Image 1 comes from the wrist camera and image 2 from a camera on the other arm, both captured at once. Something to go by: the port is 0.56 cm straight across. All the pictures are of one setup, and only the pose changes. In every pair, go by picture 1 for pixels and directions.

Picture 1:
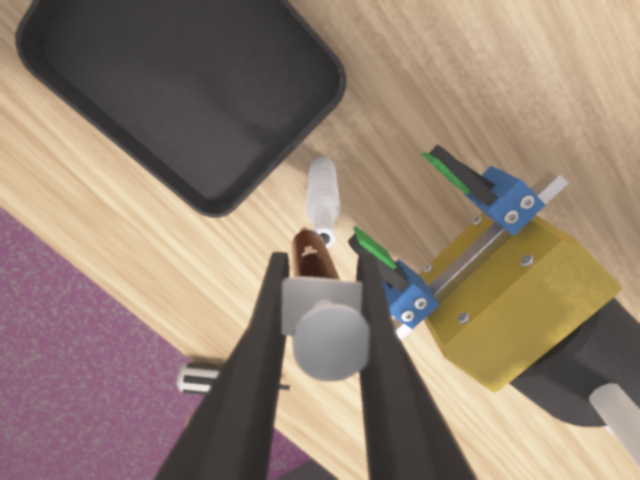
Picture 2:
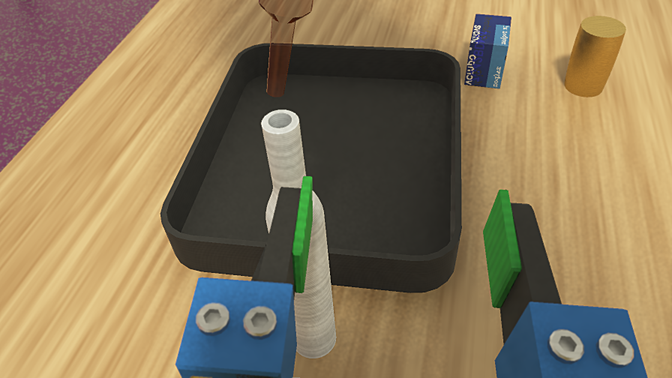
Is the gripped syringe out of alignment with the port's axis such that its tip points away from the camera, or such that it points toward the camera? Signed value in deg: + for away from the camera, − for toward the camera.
12.2

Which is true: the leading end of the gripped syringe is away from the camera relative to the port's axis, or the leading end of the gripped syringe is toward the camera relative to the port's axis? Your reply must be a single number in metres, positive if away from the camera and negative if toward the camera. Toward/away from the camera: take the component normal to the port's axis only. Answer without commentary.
-0.0034
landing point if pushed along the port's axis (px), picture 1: (304, 230)

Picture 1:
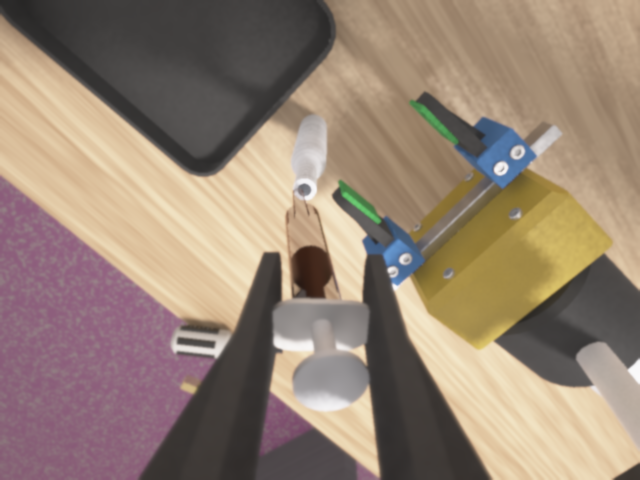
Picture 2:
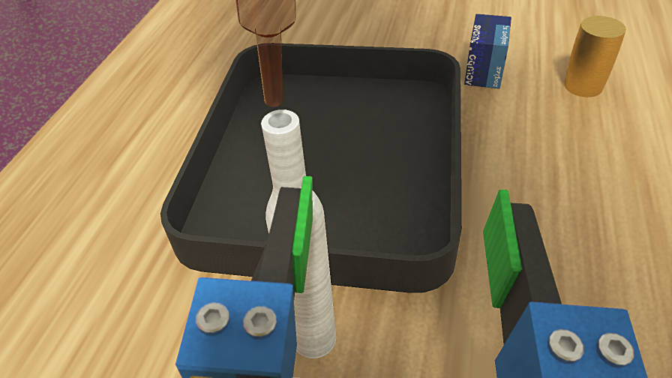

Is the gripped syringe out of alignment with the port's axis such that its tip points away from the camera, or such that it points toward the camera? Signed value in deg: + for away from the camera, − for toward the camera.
1.4
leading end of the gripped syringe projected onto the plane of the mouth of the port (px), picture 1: (298, 189)

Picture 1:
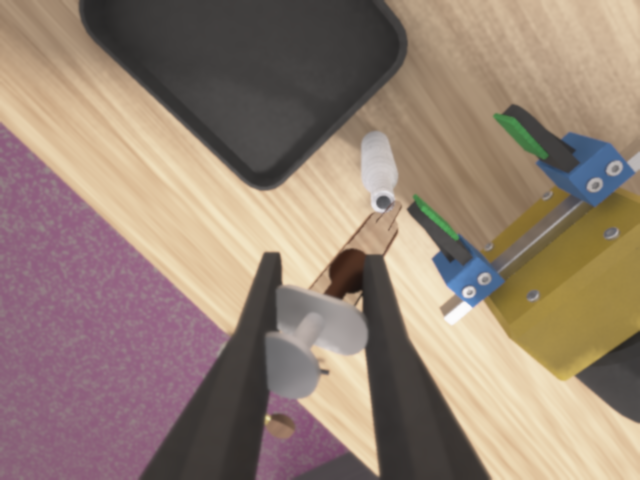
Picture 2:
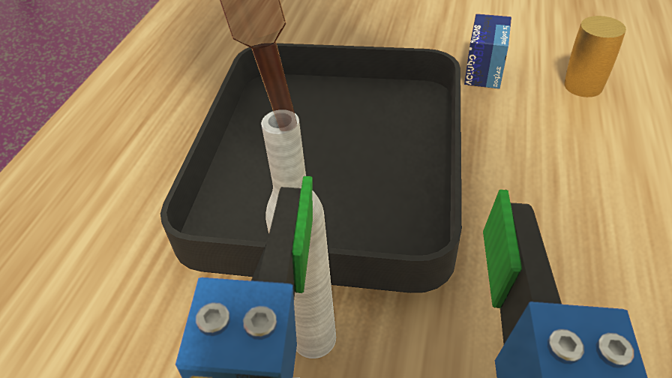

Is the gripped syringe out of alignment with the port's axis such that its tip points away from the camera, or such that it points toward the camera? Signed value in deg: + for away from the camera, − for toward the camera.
4.3

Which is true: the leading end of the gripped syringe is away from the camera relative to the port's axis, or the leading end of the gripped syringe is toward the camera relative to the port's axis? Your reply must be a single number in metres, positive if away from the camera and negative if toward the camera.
0.0017
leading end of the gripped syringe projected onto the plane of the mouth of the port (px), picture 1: (396, 204)

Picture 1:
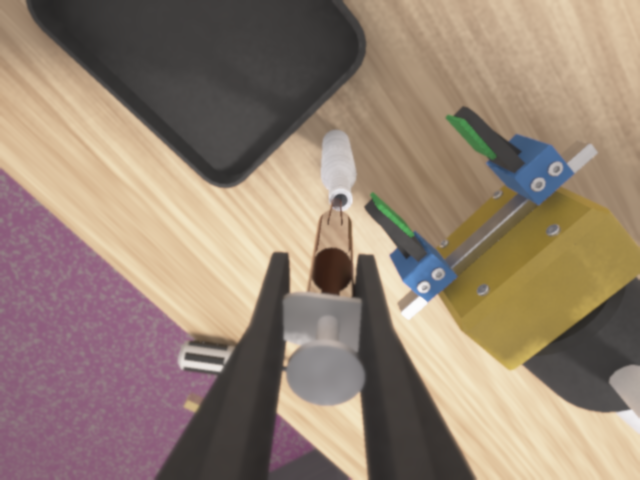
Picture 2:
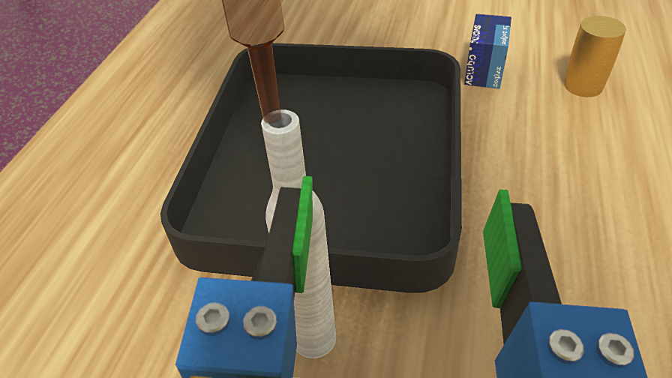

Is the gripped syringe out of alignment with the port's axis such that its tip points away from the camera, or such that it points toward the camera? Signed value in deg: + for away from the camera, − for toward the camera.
1.0

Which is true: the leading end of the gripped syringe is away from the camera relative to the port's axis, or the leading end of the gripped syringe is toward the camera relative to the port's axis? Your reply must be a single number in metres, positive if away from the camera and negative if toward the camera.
0.0009
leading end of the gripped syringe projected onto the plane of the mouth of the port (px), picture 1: (336, 202)

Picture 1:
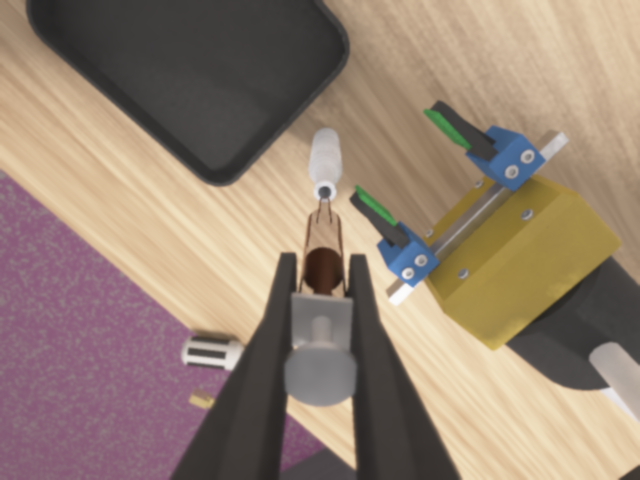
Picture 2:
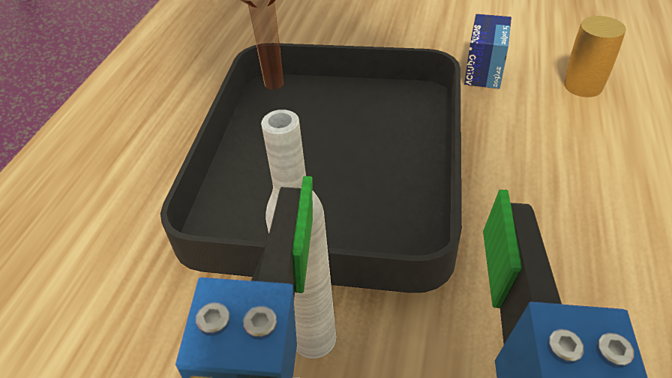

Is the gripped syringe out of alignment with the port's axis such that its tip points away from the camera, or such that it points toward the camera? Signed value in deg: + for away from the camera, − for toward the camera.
0.0

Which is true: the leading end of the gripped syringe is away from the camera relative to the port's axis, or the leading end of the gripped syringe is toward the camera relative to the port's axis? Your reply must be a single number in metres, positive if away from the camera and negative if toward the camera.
0.0000
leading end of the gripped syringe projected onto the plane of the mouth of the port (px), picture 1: (324, 192)

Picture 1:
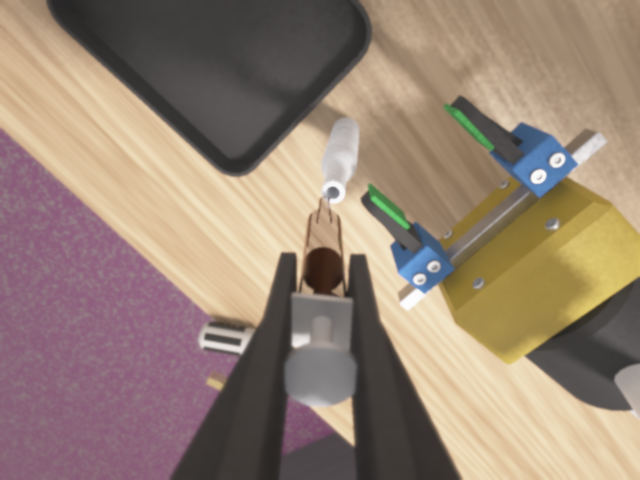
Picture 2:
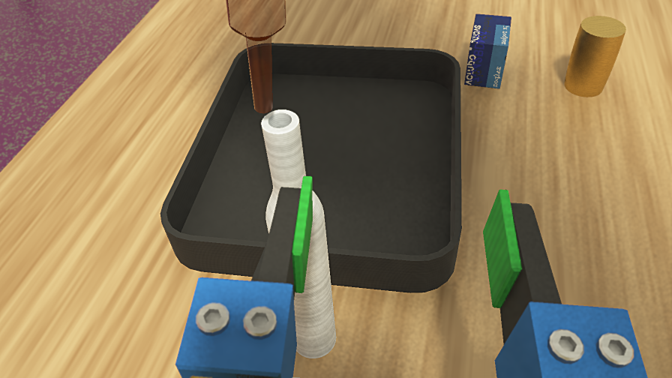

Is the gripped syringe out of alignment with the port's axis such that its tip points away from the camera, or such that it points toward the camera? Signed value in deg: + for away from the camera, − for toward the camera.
3.9

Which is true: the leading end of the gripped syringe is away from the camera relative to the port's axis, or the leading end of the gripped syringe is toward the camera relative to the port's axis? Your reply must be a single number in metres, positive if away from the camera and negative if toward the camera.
0.0027
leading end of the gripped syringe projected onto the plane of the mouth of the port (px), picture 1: (325, 197)
